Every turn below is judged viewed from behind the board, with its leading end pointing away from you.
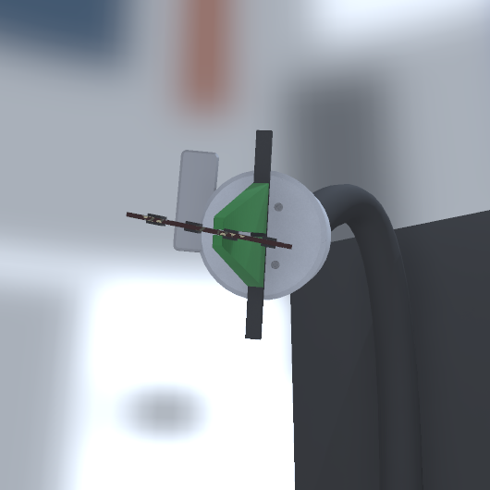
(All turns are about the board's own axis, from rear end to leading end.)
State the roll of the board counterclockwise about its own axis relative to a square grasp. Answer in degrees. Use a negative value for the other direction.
+8
